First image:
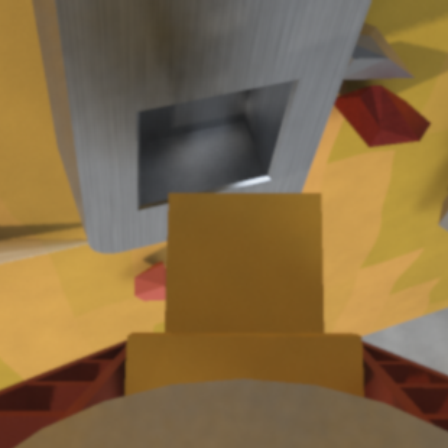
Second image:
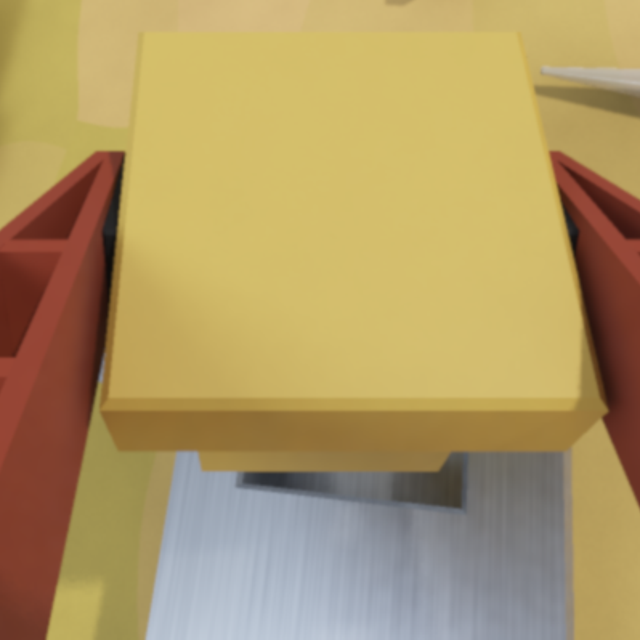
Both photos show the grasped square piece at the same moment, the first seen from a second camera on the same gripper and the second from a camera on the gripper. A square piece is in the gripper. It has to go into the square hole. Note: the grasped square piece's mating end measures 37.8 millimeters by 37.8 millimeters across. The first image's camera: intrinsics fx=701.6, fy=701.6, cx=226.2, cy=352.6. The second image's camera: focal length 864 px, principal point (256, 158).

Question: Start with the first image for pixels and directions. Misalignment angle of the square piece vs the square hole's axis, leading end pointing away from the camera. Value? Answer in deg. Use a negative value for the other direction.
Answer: -3

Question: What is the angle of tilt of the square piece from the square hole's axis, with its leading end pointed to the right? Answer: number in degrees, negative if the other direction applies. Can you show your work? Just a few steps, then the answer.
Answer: Leading end at (244, 222)
30 mm back along its center line: (244, 329)
If it were straight, that would be at (283, 318)
The difference has a component of 40.9 px to the left
At about 3.82 px/mm, that's 40.9 / 3.82 = 10.7 mm
Its back end leans asin(10.7 / 30) = 21° that way, so its leading end points to the right
=> 21

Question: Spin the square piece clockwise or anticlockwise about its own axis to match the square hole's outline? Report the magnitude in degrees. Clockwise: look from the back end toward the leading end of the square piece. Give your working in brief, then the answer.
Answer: Across its leading end, its midline runs from (175, 222) to (313, 222)
Matched to the square hole, that would run from (175, 218) to (311, 227)
So it's rolled about 9° anticlockwise
=> clockwise, 9 degrees

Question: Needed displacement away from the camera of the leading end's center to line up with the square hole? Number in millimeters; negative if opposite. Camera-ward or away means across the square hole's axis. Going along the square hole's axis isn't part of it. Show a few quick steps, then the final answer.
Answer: The first image: leading end at (244, 222), square hole at (212, 150)
The second image: leading end at (315, 358), square hole at (355, 380)
Let g be the gap along the axis, d the offset away from the first image's camera, and s the offset to the right in the first image
s ≈ 0.7 mm
In the first image it looks 21.0 mm out along the axis: 0.83 g + 0.56 d = 21.0
In the second image it looks 1.6 mm across the axis (down is positive): -0.57 d + 0.82 s = 1.6
Solving: g = 26.5 mm, d = -1.8 mm
=> 1.8
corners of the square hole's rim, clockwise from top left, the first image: (140, 113), (295, 82), (268, 178), (140, 208)
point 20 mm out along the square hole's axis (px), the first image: (235, 207)
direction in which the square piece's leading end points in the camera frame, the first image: [0.01, -0.98, 0.21]
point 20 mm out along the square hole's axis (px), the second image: (327, 356)
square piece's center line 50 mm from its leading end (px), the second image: (337, 207)
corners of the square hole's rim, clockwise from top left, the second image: (267, 275), (468, 279), (460, 508), (240, 482)
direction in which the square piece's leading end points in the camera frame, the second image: [0.00, 0.56, 0.83]
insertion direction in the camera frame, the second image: [0.34, 0.43, 0.83]
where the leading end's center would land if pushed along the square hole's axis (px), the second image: (353, 390)
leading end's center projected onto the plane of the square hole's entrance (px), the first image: (213, 145)
